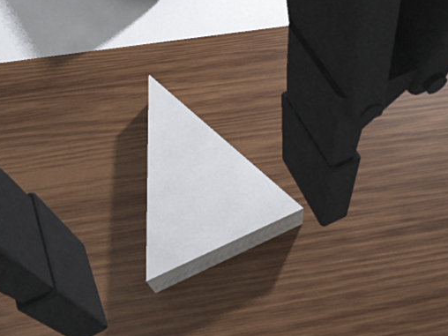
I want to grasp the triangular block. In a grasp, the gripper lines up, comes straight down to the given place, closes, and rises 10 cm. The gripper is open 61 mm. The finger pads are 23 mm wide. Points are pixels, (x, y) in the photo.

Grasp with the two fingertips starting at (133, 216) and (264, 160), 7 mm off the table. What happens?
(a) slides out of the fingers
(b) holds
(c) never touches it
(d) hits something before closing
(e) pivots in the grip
b
